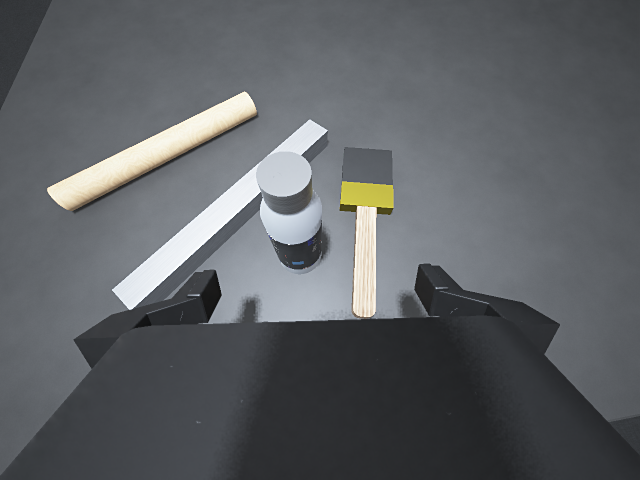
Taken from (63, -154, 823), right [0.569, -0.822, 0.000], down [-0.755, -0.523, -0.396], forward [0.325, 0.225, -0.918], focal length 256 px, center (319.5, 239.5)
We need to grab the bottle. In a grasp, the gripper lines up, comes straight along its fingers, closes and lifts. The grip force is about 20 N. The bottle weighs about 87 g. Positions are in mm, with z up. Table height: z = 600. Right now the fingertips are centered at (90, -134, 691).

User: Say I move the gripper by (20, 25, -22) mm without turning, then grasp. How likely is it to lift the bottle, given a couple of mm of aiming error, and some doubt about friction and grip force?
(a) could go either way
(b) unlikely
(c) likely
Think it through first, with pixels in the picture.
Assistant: Open fingertips: (224, 244) and (382, 239)
Their height above the table: 69 mm
Way in: clear.
The fingers overlap it by 8 mm from their tips.
They only catch its edge, so the first finger pushes it aside.
Answer: b
